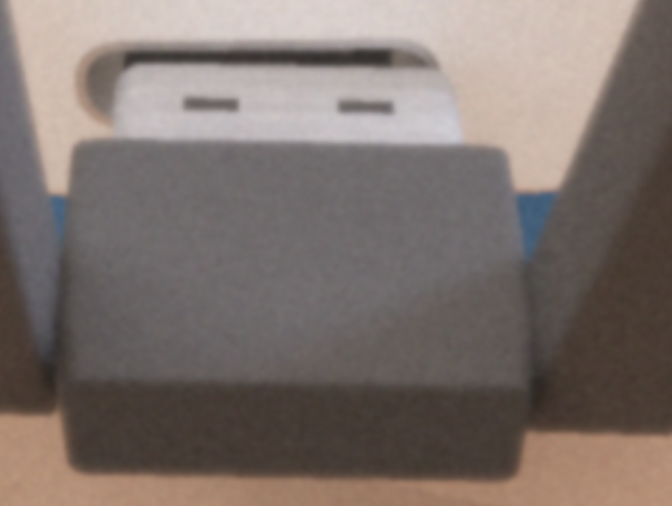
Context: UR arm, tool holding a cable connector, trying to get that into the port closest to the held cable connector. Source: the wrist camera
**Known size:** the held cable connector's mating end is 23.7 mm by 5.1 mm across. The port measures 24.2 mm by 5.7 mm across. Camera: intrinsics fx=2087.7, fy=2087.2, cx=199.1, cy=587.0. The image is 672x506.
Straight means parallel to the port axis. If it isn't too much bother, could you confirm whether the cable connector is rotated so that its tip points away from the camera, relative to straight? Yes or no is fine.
Yes
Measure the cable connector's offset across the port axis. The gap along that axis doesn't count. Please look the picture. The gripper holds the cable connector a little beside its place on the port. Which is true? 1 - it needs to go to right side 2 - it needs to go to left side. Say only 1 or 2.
2
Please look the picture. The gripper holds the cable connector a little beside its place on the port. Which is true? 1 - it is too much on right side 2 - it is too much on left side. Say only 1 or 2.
1
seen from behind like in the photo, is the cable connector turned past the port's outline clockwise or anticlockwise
clockwise
